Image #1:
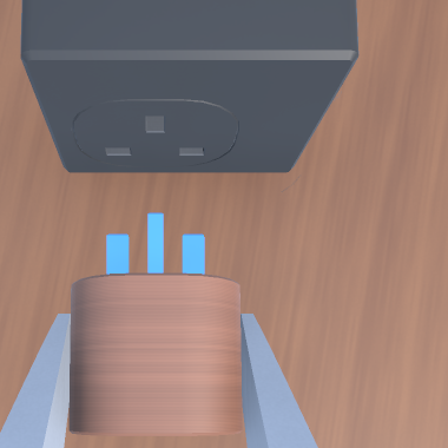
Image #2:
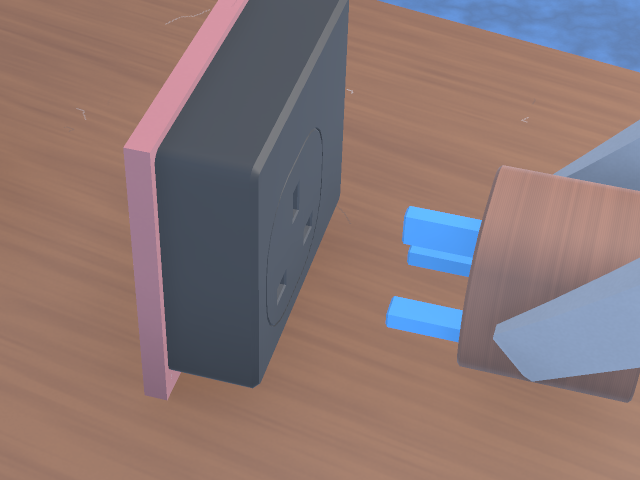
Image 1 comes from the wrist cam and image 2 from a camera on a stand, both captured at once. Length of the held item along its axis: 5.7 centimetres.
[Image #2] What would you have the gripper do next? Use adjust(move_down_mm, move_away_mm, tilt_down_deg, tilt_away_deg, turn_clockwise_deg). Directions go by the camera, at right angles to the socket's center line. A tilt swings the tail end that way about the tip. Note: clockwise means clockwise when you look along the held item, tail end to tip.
adjust(-0.2, -0.2, 0, 0, 0)
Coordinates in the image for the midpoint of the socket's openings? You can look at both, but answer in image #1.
(155, 137)
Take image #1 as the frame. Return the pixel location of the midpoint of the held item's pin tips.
(155, 225)
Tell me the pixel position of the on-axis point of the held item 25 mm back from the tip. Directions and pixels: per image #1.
(155, 314)
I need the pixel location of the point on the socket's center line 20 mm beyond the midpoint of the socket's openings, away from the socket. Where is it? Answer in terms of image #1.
(155, 206)
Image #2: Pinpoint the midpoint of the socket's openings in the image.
(295, 226)
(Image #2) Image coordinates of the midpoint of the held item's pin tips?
(402, 249)
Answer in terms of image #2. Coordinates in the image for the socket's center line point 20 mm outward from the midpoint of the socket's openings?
(379, 243)
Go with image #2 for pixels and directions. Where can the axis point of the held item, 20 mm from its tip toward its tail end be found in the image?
(488, 266)
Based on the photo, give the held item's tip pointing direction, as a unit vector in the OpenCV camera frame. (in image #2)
[-0.96, -0.20, 0.18]
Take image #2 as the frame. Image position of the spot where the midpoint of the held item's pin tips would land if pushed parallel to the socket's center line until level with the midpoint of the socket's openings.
(295, 227)
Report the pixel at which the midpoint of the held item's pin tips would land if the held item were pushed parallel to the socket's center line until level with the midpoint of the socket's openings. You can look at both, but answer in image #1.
(155, 137)
